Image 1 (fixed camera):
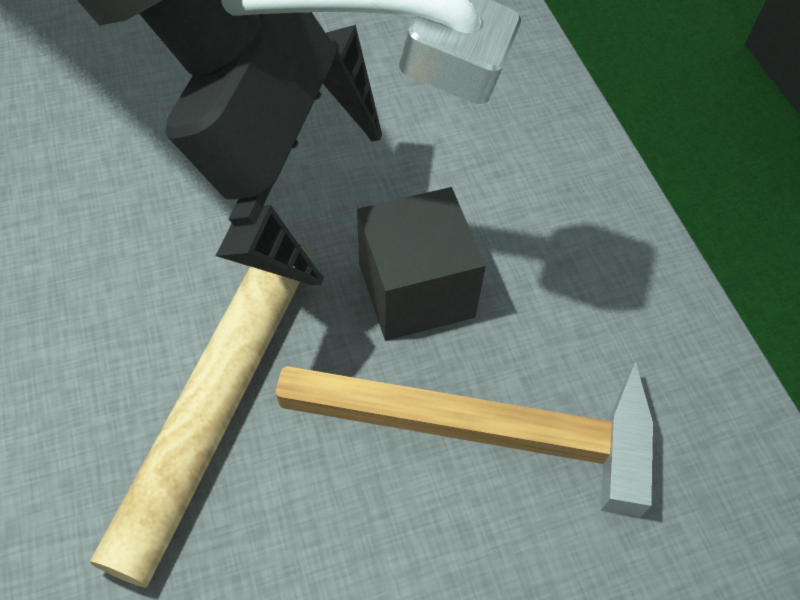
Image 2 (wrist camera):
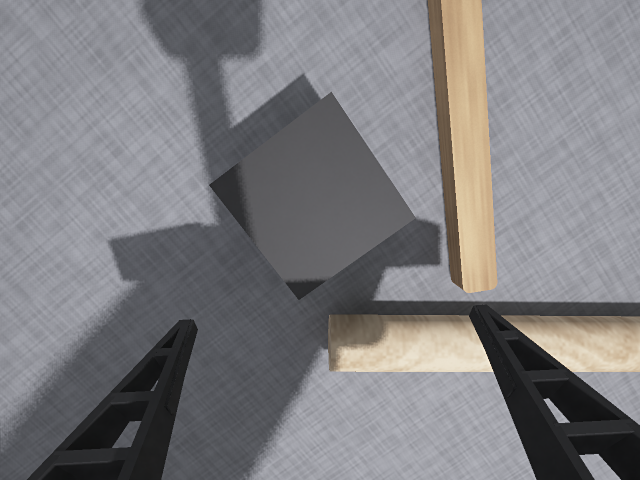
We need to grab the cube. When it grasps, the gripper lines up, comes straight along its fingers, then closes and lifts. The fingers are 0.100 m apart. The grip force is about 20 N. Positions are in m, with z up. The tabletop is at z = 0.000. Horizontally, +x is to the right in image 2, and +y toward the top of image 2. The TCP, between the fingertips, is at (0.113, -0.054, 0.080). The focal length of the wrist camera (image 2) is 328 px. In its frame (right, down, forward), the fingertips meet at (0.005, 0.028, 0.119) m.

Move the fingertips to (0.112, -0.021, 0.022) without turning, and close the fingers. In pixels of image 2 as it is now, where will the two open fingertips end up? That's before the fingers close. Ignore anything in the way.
(229, 214) and (422, 205)

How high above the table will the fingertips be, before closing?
0.022 m

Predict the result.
It's held firmly, and lifts cleanly.

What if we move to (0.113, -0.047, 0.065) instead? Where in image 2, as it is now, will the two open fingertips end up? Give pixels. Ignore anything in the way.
(207, 290) and (454, 278)

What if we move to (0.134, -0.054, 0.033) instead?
(271, 283) and (468, 273)
